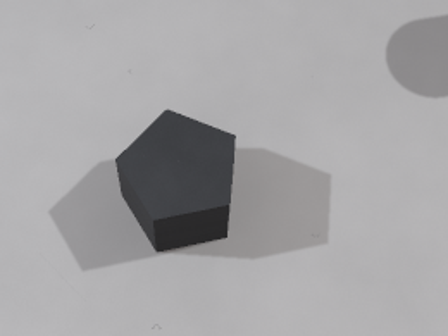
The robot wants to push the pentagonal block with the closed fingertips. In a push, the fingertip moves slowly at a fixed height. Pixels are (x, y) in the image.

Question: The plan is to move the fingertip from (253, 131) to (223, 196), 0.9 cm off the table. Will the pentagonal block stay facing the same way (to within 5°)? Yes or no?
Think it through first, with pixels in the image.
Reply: In the image, it goes mostly down.
The center of mass is at (180, 183). Projected to the push's height, it's at (181, 191).
The push's line passes right of the center of mass.
Pushing down, right of the center of mass, turns it clockwise.
Answer: No
